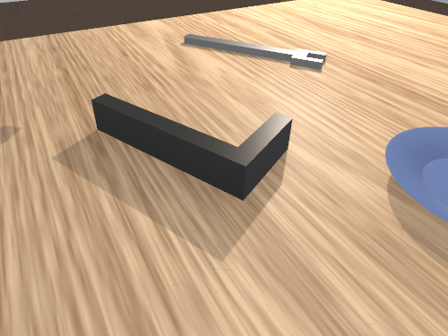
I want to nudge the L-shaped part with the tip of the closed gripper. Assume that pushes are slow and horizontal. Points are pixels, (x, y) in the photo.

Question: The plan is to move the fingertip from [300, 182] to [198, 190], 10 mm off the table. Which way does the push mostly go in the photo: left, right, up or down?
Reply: left

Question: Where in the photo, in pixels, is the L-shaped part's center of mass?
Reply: [192, 142]

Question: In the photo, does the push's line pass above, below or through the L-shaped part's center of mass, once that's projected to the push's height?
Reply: Below it

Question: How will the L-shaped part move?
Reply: It slides, and turns clockwise by about 20° (seen from above).
